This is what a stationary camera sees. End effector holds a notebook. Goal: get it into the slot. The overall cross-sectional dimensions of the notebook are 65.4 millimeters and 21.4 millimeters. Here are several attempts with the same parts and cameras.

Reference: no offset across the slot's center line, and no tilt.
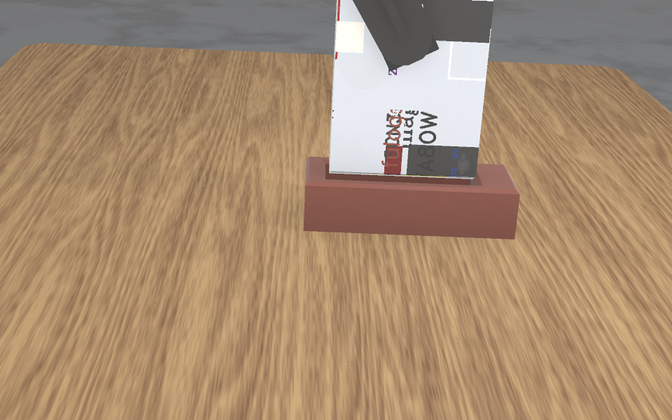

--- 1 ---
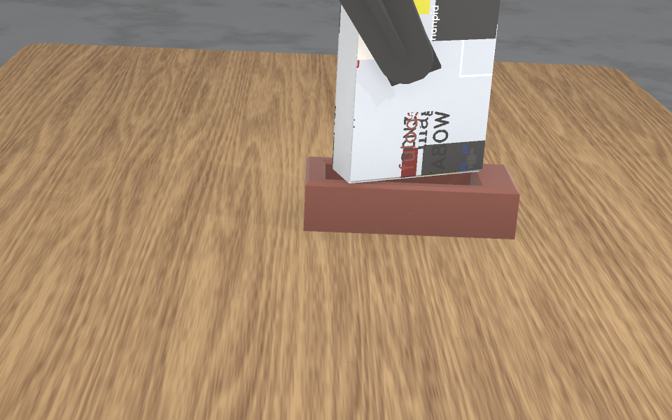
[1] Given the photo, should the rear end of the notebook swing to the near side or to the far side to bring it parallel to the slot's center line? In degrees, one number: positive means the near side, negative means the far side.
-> -0.5

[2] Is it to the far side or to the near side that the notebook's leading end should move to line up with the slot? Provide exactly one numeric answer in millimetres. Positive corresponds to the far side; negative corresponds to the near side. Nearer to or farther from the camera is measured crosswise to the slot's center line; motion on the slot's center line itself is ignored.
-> -0.3

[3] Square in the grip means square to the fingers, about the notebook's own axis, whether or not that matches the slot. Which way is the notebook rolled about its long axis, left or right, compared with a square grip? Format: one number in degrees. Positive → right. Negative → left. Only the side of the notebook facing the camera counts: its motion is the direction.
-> 28.1

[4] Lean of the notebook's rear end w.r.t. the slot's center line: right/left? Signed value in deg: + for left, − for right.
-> -0.1

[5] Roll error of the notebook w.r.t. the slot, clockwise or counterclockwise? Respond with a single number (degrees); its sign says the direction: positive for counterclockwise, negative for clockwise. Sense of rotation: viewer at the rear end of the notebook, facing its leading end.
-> 20.9

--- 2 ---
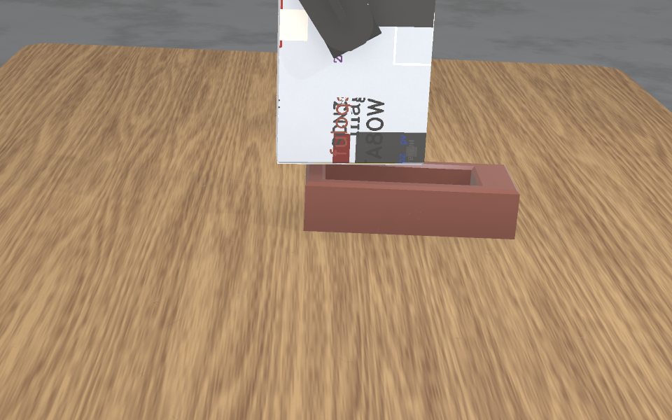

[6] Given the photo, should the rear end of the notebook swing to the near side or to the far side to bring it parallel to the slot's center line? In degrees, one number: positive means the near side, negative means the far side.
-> 0.6

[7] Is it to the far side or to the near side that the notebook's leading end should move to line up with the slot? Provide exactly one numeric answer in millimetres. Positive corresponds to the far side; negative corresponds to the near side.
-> 2.0

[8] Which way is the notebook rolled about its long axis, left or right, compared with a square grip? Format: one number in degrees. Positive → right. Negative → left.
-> 4.2

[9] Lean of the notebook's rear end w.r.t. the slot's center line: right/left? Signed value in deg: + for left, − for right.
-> 0.7

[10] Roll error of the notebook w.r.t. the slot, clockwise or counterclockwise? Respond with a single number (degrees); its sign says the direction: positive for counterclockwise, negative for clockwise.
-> 4.1

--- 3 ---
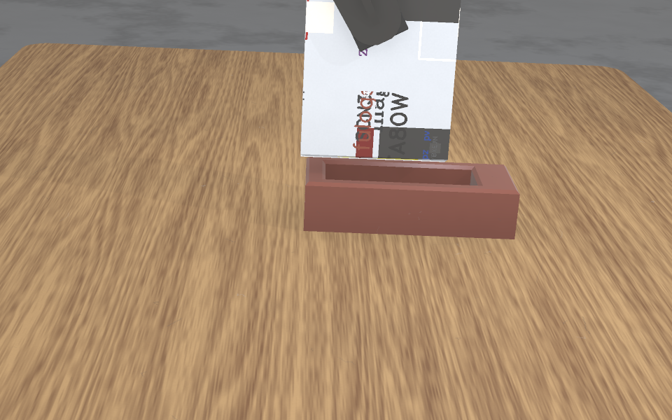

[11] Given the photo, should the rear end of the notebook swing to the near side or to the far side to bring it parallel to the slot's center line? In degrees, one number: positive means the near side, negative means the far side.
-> 3.4

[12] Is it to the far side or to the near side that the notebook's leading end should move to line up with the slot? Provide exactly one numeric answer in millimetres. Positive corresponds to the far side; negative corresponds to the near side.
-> -0.1

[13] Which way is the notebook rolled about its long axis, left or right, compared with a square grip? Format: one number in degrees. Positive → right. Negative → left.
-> 0.7

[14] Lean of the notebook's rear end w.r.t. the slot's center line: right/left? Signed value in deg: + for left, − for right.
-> 0.3

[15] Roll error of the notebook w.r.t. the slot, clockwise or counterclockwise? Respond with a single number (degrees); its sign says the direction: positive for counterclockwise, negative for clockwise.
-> 0.7

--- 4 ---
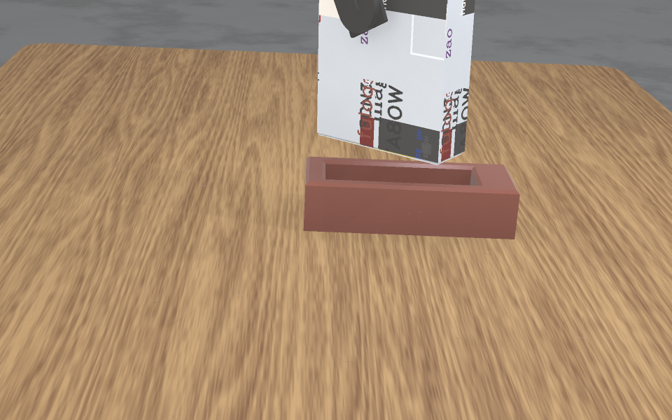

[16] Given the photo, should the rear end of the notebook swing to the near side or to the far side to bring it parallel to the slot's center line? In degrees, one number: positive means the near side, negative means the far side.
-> -0.3

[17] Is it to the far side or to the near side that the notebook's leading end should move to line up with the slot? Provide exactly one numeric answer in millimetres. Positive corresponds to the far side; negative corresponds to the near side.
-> 4.9

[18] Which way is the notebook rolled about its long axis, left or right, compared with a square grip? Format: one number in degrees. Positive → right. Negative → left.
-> 10.7

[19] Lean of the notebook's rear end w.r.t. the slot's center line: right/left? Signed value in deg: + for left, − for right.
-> 1.6

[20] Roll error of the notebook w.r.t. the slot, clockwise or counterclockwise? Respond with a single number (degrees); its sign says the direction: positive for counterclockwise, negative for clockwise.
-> -38.7

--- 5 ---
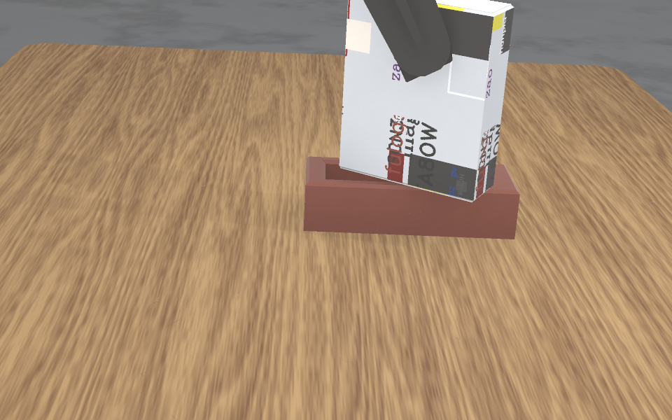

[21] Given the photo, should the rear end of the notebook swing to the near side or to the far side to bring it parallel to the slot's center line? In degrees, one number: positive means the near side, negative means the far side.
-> -2.7

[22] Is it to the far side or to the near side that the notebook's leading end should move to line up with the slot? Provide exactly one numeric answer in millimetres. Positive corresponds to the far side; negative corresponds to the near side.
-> 13.6

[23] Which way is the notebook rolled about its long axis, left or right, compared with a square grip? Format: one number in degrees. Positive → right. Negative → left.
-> -31.1

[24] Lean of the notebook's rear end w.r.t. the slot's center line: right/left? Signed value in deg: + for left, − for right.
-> -0.2

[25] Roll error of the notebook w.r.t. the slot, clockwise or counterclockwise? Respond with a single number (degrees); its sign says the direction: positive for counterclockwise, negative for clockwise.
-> -31.1

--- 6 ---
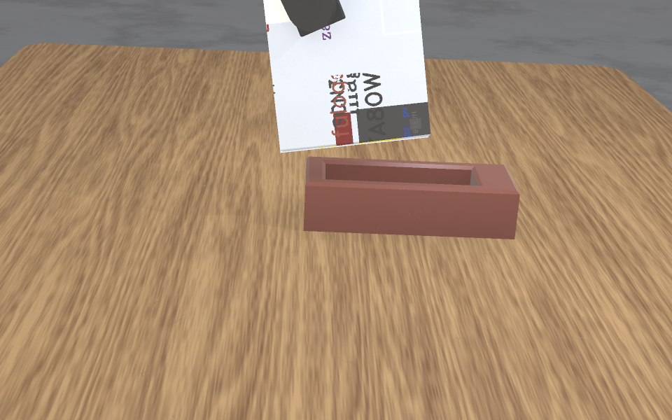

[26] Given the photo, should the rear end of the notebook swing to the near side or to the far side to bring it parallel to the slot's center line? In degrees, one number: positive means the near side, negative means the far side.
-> 11.6

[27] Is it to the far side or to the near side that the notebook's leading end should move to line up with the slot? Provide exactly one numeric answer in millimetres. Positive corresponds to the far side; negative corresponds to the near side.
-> 10.0

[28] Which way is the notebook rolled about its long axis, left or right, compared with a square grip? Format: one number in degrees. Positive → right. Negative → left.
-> 30.5

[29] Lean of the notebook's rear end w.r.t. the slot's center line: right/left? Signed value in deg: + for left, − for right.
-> 9.3

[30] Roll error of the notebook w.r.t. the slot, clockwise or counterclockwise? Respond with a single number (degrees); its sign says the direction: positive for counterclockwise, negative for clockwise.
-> 0.8
